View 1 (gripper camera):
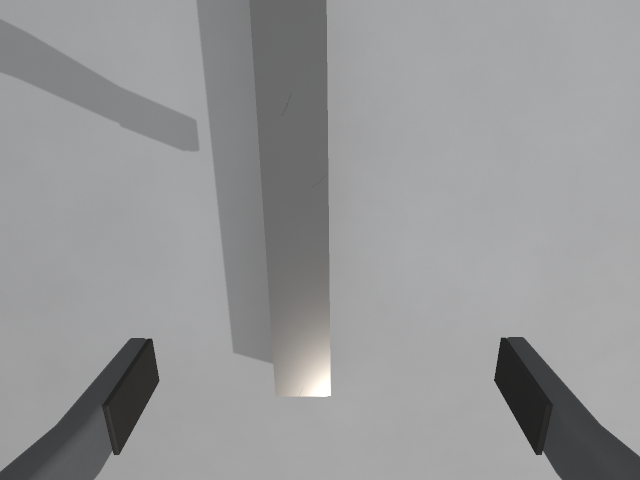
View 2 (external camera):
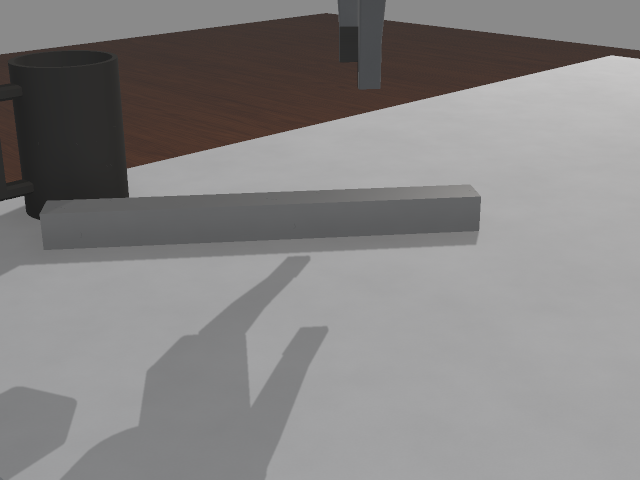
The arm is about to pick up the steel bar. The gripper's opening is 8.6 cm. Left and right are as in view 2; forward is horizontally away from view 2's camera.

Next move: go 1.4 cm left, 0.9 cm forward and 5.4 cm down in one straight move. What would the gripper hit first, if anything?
Nothing
